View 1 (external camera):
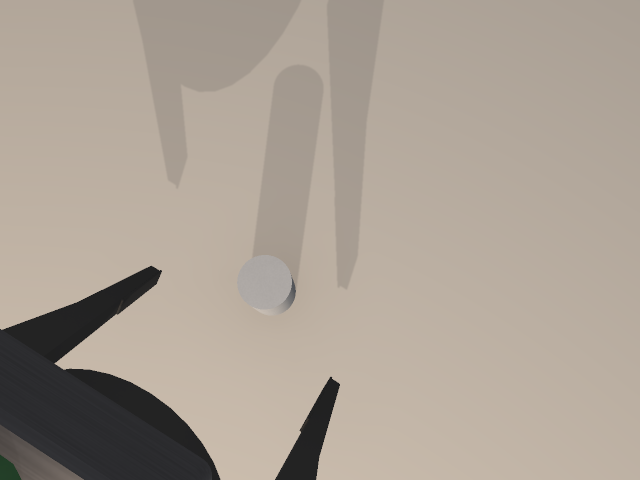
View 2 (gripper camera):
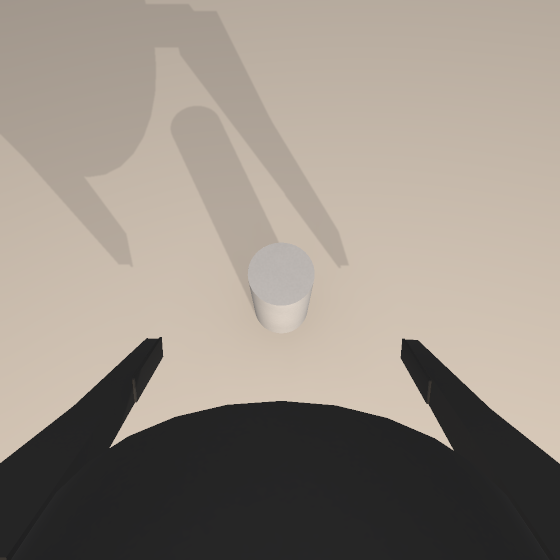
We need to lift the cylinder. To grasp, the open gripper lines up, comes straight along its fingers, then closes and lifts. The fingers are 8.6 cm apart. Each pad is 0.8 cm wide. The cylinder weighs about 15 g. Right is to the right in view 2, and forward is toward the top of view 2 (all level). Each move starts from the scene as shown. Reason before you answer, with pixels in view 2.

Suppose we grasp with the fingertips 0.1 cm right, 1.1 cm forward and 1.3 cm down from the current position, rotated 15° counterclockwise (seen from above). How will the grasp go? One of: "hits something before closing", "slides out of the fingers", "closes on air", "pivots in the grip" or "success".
Open fingertips: (177, 354) and (387, 299)
Their height above the table: 1.0 cm
Way in: clear.
The fingers overlap it by 0.7 cm from their tips.
They meet a corner or a slope.
That's too steep for friction to hold.
Answer: slides out of the fingers

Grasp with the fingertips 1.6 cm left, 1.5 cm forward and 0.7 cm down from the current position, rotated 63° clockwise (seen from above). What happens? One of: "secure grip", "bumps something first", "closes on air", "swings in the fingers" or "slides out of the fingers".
Open fingertips: (196, 221) and (292, 415)
Their height above the table: 1.7 cm
Way in: clear.
Between the pads: nothing. They close 0.3 cm to the side of it.
Answer: closes on air

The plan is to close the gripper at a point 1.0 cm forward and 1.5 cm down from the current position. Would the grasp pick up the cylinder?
Open fingertips: (174, 327) and (389, 329)
Their height above the table: 0.9 cm
Way in: clear.
The fingers overlap it by 0.5 cm from their tips.
They only catch its edge, so the first finger pushes it aside.
Answer: No

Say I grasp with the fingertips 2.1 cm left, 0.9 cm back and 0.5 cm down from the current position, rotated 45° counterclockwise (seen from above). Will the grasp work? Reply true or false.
Open fingertips: (132, 464) and (306, 295)
Their height above the table: 1.8 cm
Way in: a finger hits the cylinder at (310, 290).
Answer: false

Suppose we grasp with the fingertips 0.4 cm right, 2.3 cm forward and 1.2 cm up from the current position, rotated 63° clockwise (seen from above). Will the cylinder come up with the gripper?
Open fingertips: (241, 179) and (354, 387)
Their height above the table: 3.6 cm
Way in: clear.
The fingers overlap it by 1.1 cm from their tips.
Width at the pads: 2.2 cm
Once gripped, the pads press on it head-on.
Weight: about 15 g
Center of mass: (281, 292)
The pads can hold that.
Answer: Yes
